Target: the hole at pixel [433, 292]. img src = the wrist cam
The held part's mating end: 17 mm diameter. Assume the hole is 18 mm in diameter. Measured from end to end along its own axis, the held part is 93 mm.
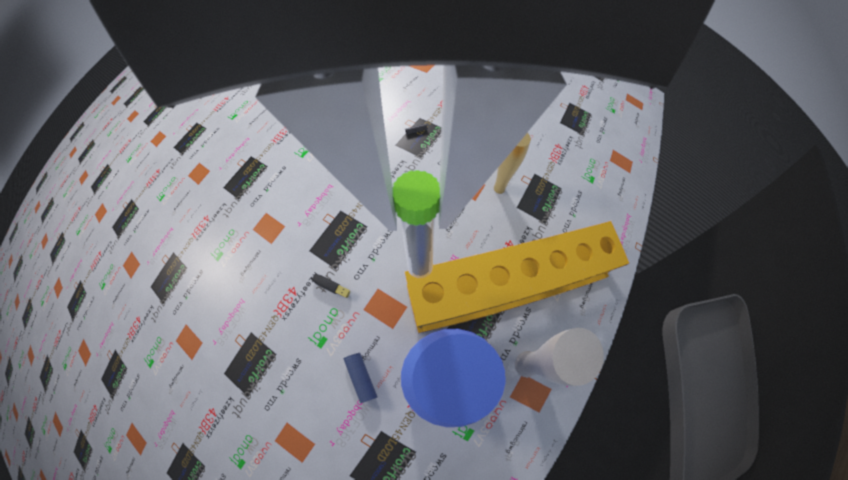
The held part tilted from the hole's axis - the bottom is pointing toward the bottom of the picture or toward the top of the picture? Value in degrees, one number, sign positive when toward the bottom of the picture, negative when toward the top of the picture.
2

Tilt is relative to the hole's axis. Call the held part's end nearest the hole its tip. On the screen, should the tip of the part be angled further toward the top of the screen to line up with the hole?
Yes

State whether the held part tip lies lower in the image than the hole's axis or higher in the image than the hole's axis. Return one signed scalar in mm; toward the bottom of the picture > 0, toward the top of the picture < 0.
-7.0

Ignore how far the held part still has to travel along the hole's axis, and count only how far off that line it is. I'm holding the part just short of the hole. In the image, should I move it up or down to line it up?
down

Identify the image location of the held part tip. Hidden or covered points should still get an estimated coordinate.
(420, 266)

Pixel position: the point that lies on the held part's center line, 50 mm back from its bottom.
(418, 234)

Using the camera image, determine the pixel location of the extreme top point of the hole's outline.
(432, 281)

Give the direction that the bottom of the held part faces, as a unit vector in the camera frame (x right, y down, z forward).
[0.01, 0.43, 0.90]

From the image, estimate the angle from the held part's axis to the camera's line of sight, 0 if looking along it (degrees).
21°

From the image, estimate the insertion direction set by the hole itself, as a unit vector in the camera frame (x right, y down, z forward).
[-0.01, 0.40, 0.92]

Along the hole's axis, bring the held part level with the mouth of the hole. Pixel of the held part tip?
(420, 284)
